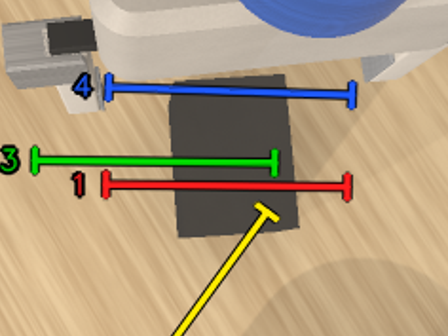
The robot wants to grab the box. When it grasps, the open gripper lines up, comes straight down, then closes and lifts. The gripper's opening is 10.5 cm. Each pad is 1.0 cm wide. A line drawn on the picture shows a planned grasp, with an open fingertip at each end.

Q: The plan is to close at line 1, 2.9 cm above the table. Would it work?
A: Yes
